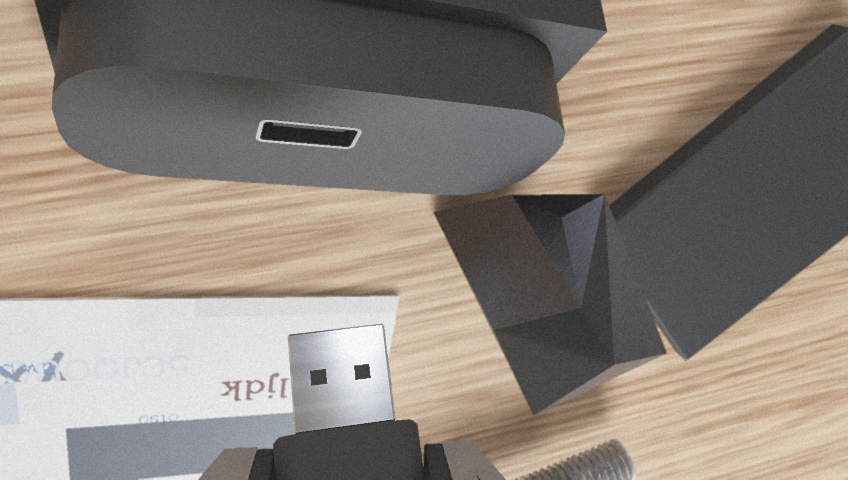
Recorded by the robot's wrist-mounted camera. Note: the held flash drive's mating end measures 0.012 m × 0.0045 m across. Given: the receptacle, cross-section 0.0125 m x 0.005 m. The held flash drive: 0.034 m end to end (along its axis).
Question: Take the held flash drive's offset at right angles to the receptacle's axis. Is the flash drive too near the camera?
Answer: No
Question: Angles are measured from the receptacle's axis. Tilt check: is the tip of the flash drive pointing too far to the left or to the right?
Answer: left
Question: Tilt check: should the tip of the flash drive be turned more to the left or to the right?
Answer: right
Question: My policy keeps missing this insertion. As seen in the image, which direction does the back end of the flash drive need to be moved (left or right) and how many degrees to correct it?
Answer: Left, 3.1 degrees
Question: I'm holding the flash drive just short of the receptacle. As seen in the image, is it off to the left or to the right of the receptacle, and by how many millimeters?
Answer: To the right, 2.6 mm
